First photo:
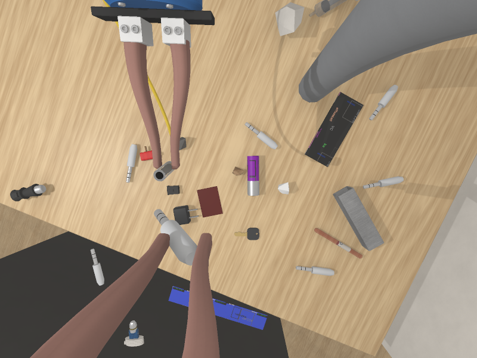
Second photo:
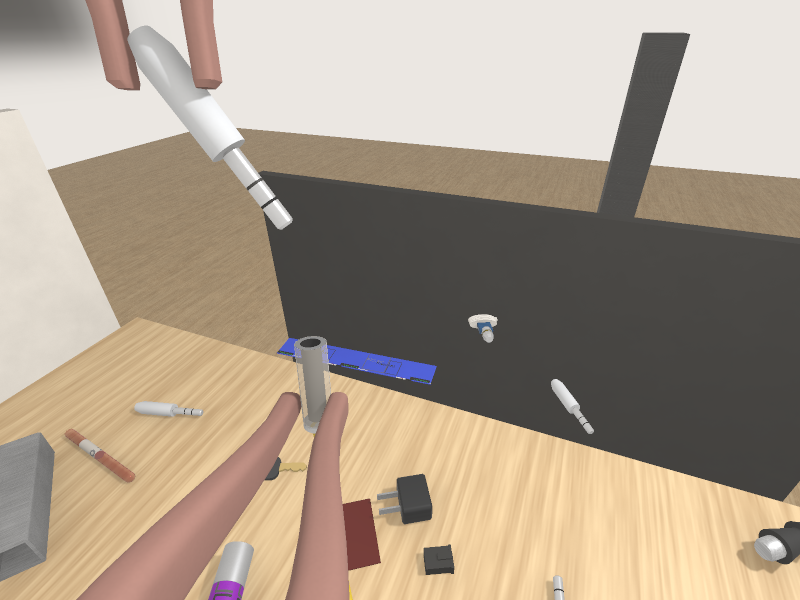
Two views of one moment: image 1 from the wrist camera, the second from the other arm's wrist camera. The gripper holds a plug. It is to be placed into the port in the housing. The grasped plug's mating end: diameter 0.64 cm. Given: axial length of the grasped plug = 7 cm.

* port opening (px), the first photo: [159, 175]
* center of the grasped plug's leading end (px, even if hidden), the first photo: [157, 212]
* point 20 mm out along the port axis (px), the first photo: [151, 182]
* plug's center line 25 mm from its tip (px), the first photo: [167, 225]
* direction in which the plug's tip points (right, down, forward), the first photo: [-0.54, -0.26, 0.80]
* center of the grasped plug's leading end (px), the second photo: [286, 225]
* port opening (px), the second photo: [310, 342]
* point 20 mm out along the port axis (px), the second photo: [304, 287]
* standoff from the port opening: 36.6 mm
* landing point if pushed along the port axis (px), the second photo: [297, 321]
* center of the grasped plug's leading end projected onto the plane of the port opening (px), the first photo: [170, 195]

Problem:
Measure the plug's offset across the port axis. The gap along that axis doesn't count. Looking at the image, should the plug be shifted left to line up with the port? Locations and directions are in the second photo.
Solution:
No

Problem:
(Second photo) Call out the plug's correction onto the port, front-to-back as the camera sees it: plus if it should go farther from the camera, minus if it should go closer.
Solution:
-20.5 mm

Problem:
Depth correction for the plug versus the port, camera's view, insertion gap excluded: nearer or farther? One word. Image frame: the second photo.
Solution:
nearer

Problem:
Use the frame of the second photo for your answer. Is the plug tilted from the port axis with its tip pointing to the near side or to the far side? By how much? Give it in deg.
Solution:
10° to the near side

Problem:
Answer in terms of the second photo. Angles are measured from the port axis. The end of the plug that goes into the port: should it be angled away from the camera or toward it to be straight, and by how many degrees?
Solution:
Away from the camera, 10°

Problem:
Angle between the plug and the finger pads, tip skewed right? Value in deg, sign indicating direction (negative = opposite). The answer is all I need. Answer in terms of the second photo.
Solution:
33

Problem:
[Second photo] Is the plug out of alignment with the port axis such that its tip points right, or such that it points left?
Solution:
right

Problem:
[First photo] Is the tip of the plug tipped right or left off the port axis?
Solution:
left

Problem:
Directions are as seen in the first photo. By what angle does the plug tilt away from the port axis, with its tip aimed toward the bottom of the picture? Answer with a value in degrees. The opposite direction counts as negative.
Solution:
-1

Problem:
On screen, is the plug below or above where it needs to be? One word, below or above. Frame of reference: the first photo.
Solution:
below

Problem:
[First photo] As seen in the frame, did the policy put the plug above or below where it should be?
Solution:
Below
